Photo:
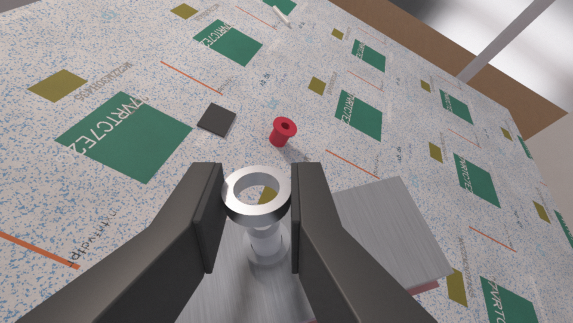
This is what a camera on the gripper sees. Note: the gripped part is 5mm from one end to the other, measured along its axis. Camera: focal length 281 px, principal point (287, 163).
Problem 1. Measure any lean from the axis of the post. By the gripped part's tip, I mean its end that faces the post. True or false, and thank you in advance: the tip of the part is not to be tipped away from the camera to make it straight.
False

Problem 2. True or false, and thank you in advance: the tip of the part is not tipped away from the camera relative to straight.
True

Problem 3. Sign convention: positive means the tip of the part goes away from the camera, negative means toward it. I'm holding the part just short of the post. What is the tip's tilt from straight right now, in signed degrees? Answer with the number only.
-17

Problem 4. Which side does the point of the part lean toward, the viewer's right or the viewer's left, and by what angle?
The viewer's left, 5°
